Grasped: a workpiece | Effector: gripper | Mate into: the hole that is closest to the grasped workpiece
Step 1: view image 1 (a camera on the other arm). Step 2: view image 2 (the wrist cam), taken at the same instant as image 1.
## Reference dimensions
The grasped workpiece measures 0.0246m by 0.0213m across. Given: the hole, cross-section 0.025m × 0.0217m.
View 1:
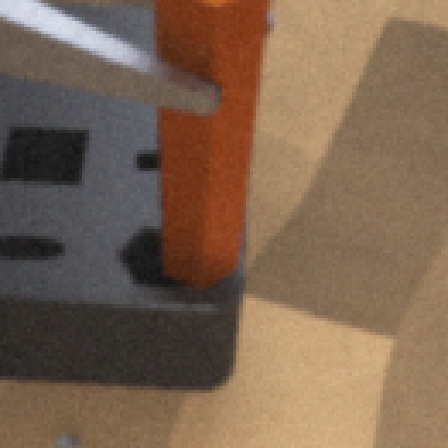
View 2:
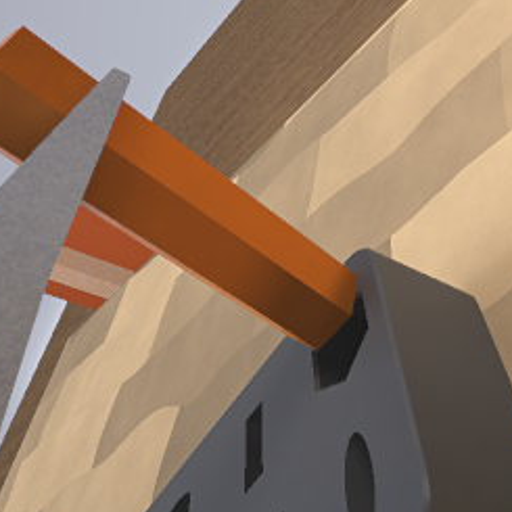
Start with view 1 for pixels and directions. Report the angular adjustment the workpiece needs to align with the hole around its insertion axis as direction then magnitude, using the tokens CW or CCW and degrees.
CCW 22.0
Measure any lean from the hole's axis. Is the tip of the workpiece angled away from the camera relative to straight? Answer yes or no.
yes
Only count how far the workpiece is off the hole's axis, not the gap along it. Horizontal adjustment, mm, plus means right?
-10.7 mm
